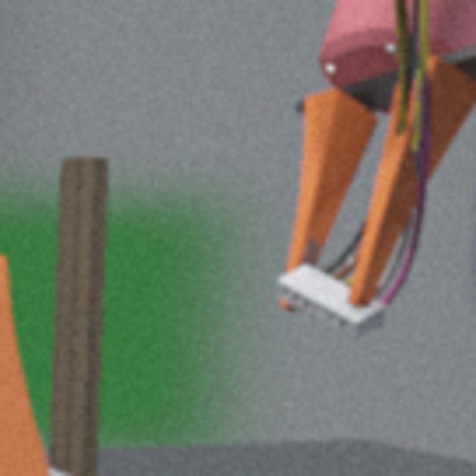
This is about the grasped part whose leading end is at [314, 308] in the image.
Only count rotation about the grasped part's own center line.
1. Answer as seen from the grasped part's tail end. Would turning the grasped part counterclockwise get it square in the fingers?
no
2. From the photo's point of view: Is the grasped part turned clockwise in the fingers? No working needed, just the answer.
yes
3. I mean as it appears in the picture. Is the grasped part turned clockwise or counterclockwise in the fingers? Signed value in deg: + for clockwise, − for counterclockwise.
29.0
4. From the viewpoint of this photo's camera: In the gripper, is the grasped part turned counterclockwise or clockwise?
clockwise
